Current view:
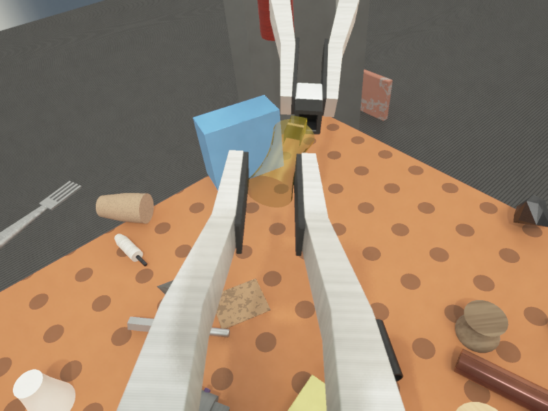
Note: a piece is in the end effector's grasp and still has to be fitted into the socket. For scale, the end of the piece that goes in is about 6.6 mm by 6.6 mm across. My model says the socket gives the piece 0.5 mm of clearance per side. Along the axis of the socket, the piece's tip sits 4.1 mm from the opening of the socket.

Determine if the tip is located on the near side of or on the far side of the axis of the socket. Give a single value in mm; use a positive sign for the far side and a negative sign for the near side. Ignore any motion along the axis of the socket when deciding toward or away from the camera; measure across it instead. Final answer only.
-2.3

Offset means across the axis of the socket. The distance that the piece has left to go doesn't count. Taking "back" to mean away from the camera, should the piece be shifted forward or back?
back

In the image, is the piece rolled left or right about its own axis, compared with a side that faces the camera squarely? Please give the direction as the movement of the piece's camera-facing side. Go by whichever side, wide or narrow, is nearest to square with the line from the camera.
left

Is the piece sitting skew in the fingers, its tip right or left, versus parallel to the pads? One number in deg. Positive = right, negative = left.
16

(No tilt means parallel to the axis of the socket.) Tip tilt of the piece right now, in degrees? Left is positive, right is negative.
-12°

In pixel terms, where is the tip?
(298, 123)

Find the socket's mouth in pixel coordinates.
(307, 122)

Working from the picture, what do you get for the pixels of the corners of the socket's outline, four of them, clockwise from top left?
(299, 114), (317, 115), (315, 130), (298, 129)

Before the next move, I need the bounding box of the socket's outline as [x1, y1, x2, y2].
[298, 114, 317, 130]

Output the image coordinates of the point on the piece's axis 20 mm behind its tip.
(285, 152)

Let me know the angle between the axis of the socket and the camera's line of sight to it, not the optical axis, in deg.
34°

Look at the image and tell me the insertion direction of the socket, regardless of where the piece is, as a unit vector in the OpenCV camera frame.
[0.08, -0.71, 0.70]

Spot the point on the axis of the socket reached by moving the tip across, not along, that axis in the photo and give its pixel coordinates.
(307, 128)

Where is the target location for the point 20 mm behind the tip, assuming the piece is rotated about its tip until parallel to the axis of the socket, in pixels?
(297, 153)

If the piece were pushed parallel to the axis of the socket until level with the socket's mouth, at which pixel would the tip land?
(299, 117)
